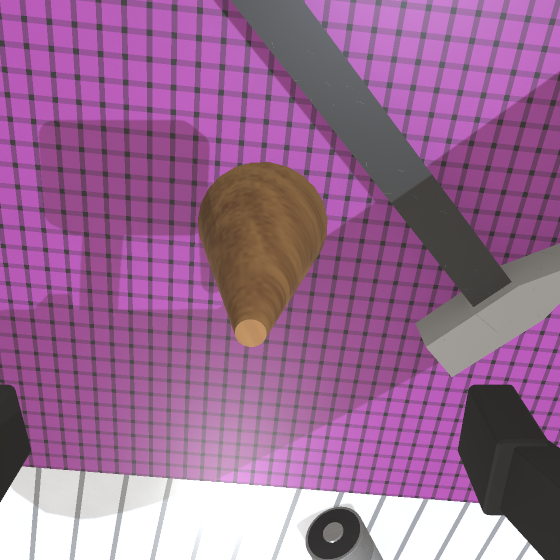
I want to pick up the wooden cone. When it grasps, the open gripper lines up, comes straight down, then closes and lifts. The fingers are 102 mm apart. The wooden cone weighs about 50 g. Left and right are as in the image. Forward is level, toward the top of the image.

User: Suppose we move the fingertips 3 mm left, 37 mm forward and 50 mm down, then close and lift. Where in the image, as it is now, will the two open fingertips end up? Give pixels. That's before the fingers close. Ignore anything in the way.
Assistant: (65, 203) and (418, 201)

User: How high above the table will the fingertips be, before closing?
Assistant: 67 mm

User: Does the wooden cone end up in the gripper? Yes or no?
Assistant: No

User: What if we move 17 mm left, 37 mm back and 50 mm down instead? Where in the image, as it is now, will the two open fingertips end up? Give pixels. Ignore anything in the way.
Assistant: (61, 408) and (354, 408)

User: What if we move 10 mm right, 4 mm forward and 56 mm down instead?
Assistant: (129, 296) and (443, 295)
